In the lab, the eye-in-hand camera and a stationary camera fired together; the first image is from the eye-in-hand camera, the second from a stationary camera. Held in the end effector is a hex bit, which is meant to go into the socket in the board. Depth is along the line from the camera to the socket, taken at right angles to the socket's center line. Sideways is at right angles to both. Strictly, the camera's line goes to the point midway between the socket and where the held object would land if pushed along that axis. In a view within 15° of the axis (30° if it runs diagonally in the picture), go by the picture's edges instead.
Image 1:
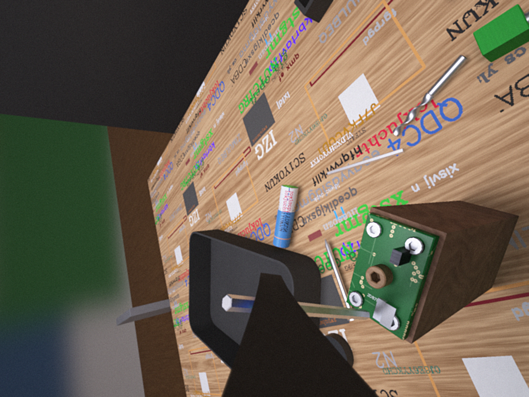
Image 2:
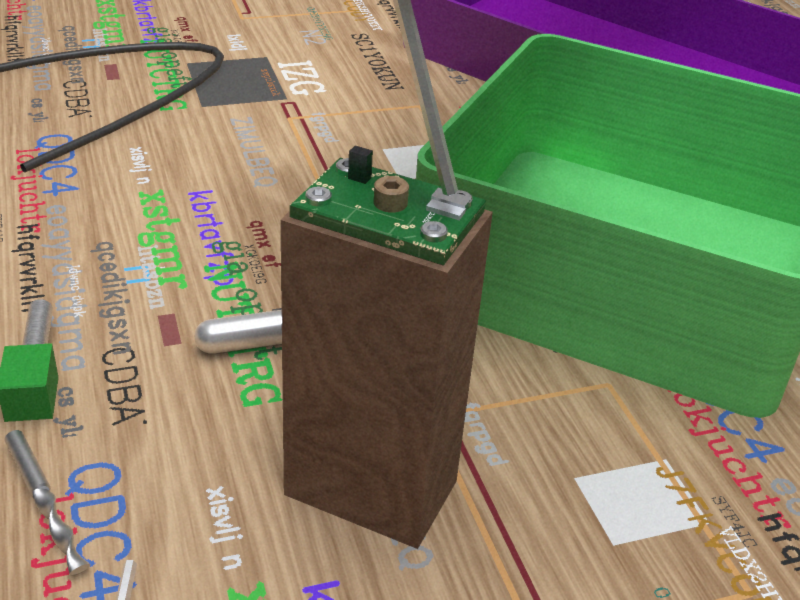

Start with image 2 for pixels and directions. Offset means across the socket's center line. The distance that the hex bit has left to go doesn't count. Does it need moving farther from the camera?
Yes.
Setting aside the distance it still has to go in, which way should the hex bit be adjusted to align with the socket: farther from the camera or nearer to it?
Farther
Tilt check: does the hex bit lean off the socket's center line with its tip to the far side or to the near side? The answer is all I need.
Near side
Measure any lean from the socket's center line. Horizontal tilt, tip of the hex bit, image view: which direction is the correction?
Left
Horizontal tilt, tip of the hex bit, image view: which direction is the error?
Right
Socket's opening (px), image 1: (374, 277)
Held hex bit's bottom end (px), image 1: (365, 314)
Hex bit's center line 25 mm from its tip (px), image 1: (332, 311)
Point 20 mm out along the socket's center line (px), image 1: (344, 288)
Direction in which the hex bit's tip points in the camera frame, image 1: [0.69, 0.30, 0.66]
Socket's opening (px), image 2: (391, 184)
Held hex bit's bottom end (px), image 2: (450, 192)
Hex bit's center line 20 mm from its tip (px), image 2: (432, 119)
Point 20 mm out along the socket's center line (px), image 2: (396, 114)
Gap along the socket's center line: 1.7 mm
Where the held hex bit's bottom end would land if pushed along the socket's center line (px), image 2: (450, 198)
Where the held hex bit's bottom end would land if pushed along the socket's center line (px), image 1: (368, 313)
